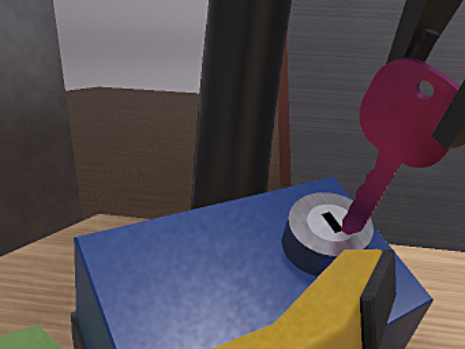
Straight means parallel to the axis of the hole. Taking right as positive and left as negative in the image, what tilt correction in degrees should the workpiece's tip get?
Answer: 6°
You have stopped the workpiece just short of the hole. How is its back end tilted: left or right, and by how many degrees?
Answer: Right, 6°
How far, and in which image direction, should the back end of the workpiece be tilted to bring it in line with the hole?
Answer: 6° to the left
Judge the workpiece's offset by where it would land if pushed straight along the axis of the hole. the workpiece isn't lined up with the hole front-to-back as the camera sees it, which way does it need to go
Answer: back, away from the camera
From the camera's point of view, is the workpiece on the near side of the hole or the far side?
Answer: The near side.
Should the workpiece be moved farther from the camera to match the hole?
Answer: Yes
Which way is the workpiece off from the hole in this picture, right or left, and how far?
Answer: Right, 4.0 mm
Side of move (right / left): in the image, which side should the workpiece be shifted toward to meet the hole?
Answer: Left
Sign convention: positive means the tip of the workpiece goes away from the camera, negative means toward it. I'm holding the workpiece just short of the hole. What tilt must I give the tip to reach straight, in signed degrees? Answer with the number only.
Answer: 6
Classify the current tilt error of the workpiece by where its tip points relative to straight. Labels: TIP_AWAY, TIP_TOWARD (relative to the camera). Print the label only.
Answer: TIP_TOWARD
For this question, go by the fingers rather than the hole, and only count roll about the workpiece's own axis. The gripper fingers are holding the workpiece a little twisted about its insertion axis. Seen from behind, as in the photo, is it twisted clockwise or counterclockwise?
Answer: Counterclockwise
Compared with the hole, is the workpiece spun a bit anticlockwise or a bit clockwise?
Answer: anticlockwise
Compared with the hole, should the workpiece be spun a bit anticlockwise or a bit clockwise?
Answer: clockwise
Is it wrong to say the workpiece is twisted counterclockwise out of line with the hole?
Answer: No
